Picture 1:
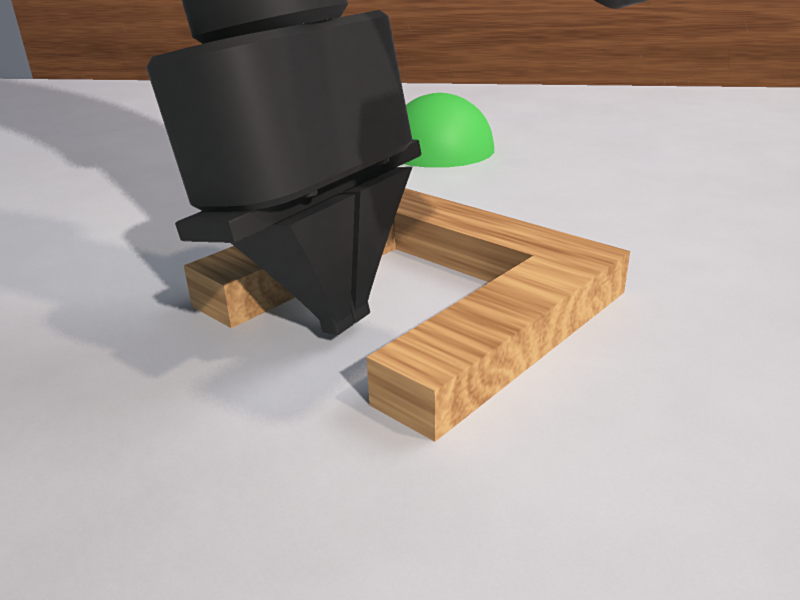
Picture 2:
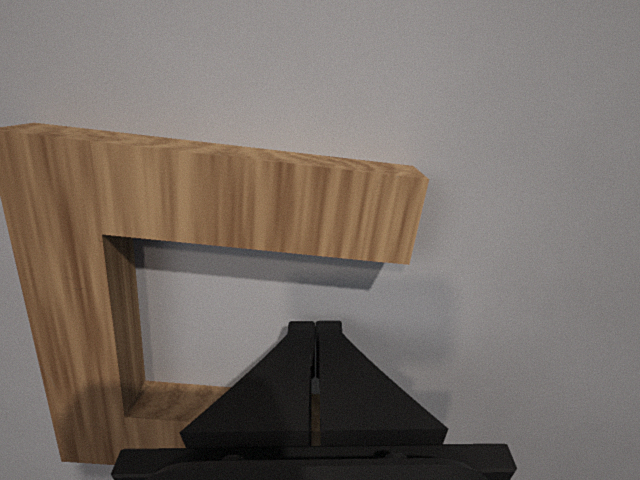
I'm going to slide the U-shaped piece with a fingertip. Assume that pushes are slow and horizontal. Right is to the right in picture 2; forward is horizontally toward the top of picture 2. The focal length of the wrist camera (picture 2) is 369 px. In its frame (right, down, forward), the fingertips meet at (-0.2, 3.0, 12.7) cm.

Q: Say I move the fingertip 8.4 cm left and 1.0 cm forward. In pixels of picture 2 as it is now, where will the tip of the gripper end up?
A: (61, 303)

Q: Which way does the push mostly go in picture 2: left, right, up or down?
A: left

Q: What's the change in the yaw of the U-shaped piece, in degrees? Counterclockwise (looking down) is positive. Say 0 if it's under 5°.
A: 0
